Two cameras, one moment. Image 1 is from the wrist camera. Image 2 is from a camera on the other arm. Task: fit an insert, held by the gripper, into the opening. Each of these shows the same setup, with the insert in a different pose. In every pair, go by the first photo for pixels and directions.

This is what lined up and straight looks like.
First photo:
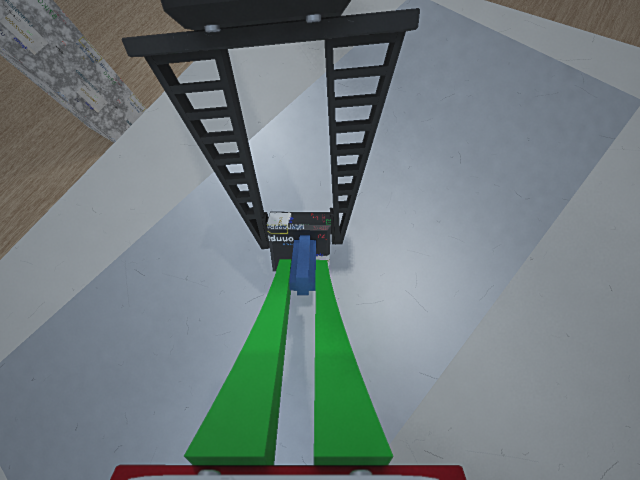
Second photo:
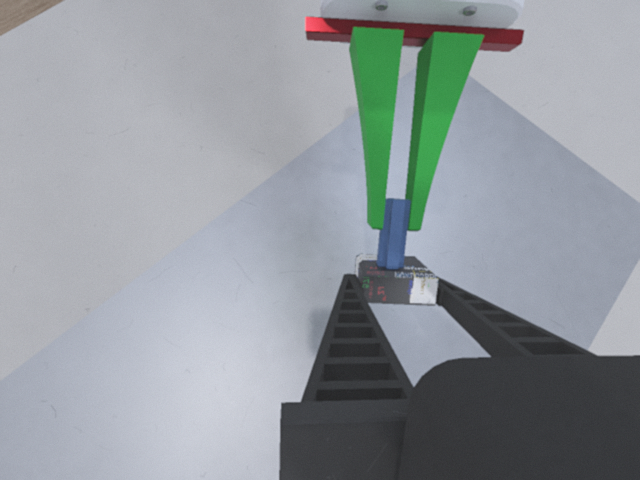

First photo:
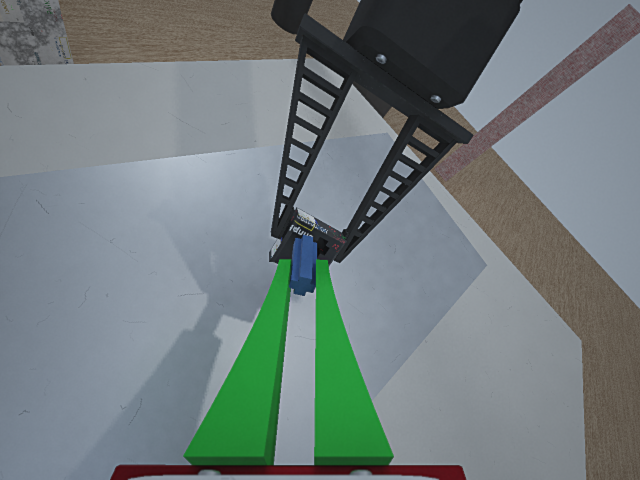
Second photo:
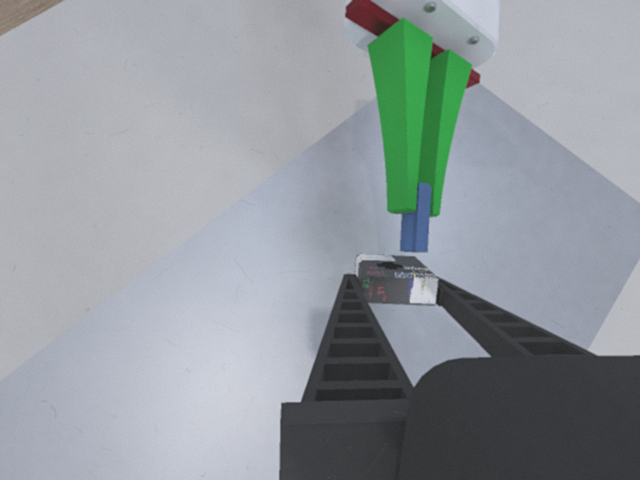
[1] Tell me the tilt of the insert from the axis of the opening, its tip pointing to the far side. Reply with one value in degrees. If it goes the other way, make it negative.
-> -10
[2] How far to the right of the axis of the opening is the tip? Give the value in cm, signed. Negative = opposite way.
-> -0.71
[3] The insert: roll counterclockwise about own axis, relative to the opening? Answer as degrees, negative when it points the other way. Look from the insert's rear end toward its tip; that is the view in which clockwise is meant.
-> 16
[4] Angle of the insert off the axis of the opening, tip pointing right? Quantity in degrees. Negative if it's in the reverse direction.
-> 12
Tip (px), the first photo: (305, 244)
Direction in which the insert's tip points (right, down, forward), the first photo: [0.00, -0.62, 0.79]
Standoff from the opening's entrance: 0.79 cm

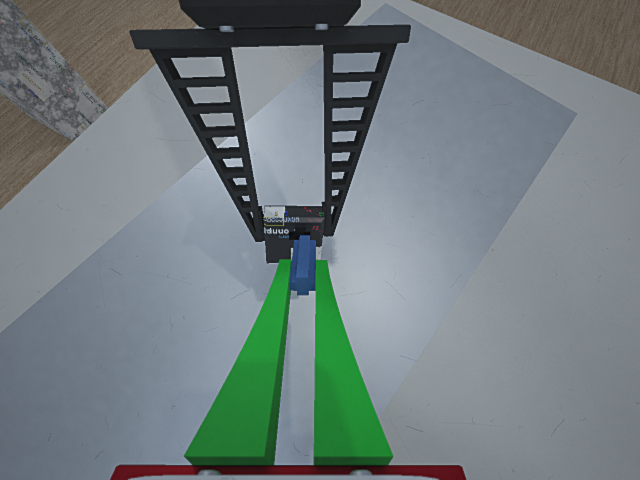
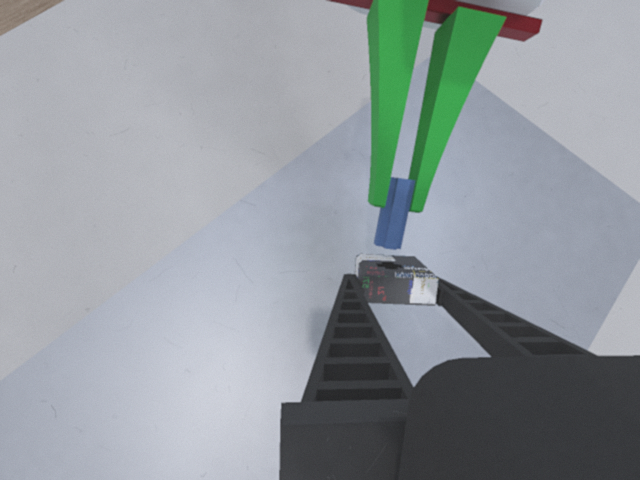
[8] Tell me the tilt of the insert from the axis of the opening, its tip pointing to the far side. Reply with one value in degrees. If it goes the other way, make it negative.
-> 0
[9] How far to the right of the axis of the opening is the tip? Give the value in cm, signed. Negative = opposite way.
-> 0.28
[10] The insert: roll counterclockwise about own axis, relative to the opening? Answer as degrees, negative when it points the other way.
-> 3
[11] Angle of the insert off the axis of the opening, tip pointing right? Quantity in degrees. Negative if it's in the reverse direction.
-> 6
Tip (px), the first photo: (305, 244)
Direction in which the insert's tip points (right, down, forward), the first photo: [0.00, -0.62, 0.79]
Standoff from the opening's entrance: 1.04 cm

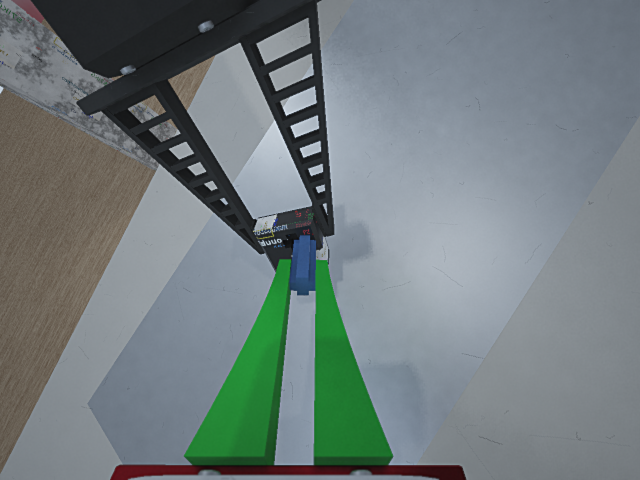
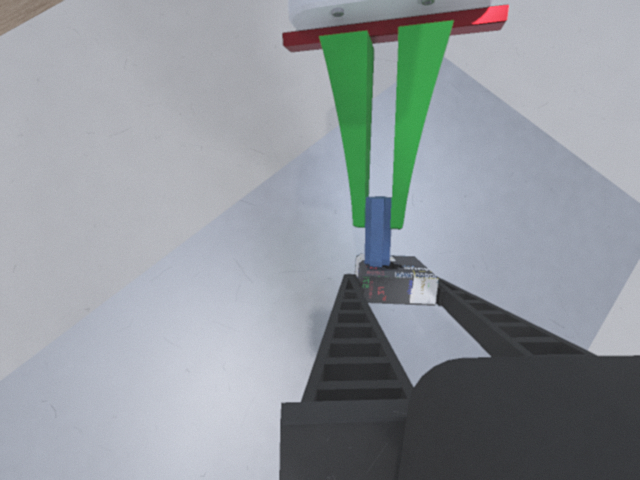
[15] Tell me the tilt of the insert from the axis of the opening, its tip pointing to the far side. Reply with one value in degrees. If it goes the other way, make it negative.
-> 3
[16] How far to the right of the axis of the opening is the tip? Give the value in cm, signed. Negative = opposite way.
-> 0.64
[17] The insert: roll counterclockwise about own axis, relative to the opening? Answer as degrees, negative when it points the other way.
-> -16
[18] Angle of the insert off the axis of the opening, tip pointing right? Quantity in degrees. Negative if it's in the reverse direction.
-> -2
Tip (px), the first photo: (305, 244)
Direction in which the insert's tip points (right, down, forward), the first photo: [0.00, -0.62, 0.79]
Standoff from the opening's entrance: 0.06 cm
